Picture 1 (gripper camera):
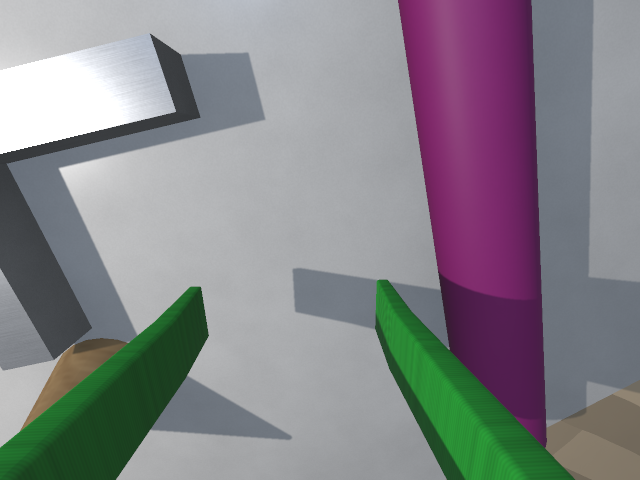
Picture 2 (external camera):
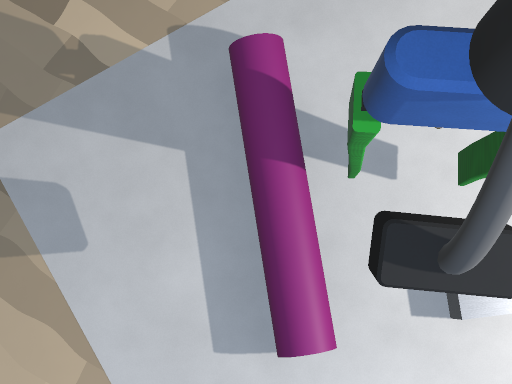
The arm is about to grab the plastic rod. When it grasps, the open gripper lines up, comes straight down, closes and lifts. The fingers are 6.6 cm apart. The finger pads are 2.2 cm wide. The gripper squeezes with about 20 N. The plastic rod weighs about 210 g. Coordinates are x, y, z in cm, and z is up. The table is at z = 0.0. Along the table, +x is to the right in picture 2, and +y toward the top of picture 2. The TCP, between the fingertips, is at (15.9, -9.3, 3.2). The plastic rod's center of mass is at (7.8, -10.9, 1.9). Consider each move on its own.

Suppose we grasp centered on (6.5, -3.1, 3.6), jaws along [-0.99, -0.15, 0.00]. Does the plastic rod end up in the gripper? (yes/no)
no

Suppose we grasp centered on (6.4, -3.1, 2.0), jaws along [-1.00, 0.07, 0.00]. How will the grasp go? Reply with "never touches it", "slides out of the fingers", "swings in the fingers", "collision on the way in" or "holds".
swings in the fingers

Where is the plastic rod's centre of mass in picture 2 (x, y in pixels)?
(280, 192)

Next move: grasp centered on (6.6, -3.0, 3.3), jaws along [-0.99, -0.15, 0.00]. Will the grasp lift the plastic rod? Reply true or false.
false

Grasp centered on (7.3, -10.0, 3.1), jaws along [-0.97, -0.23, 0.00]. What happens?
It slips out of the fingers as they lift.

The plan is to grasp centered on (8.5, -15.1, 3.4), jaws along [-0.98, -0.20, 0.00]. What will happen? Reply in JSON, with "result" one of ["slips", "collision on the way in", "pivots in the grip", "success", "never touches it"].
{"result": "slips"}

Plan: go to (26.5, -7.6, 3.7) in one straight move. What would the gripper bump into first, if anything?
Nothing

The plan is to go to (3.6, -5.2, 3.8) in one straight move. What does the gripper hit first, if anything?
The plastic rod

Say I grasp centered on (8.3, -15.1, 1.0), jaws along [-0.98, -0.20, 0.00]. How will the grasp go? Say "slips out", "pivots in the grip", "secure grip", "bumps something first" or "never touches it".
secure grip

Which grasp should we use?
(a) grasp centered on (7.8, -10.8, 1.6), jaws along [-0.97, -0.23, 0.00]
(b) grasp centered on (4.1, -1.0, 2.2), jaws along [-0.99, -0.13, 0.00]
(a)

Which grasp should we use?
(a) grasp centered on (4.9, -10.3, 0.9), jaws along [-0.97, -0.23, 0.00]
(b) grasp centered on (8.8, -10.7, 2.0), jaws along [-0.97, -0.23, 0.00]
(b)
